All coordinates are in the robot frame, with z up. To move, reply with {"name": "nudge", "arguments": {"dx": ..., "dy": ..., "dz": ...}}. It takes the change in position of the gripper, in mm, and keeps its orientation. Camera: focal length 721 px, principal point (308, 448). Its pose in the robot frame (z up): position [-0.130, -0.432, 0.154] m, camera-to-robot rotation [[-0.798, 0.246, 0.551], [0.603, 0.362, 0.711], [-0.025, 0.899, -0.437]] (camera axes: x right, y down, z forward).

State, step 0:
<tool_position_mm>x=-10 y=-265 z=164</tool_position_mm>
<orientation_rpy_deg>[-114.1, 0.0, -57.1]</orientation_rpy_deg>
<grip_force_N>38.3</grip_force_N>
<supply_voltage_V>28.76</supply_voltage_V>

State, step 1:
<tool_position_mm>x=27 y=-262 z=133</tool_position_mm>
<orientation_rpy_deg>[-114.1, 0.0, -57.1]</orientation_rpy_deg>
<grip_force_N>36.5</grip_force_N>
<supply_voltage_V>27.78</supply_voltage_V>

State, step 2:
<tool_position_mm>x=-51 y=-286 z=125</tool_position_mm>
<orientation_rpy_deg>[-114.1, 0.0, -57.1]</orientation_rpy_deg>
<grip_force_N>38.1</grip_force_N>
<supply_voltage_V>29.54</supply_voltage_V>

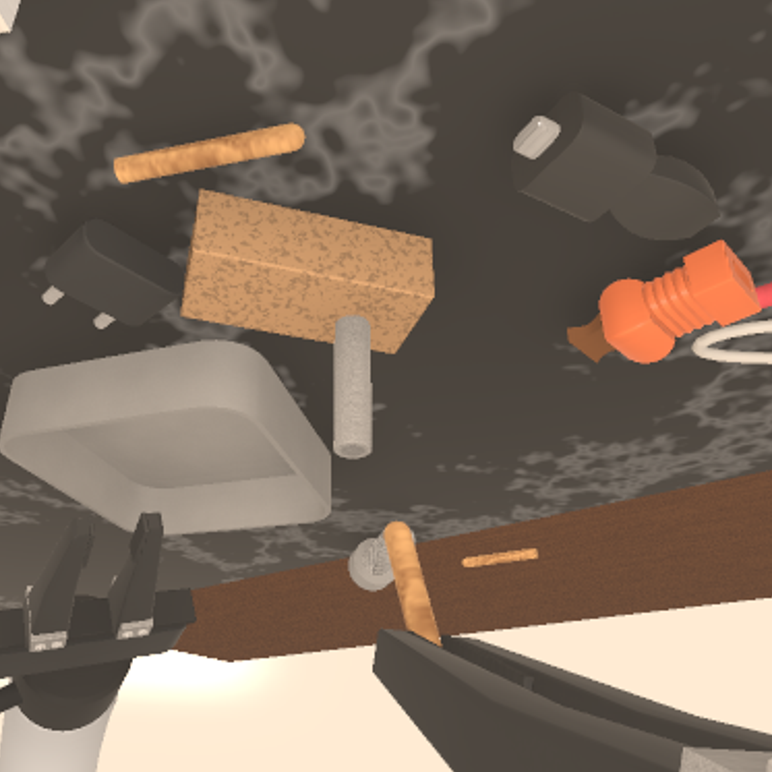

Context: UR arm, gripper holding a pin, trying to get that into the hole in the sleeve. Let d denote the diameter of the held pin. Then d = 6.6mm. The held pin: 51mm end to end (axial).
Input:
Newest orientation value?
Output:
[-114.1, 0.0, -57.1]

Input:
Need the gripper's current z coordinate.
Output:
125 mm
